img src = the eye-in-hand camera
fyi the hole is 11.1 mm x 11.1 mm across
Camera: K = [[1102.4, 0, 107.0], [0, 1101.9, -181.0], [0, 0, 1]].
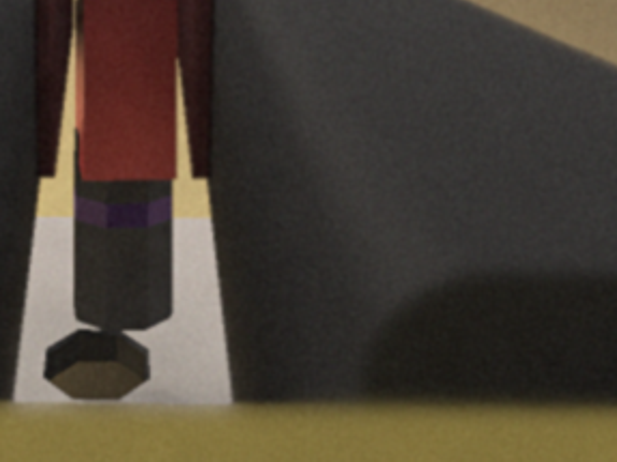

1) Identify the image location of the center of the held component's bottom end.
(121, 312)

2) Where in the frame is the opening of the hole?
(97, 363)

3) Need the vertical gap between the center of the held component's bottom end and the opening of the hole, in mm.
7.8 mm

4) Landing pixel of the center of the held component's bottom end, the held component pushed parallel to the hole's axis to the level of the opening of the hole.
(121, 375)

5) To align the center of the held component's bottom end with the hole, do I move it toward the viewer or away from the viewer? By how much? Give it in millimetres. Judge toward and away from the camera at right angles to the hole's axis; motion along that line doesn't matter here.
away, 2.0 mm

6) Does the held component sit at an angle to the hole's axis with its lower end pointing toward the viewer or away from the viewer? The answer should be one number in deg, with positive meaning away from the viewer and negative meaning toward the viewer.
-14.1

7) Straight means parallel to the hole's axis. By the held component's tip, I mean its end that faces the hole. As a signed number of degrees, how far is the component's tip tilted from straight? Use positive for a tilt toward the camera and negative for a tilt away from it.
+14.1°
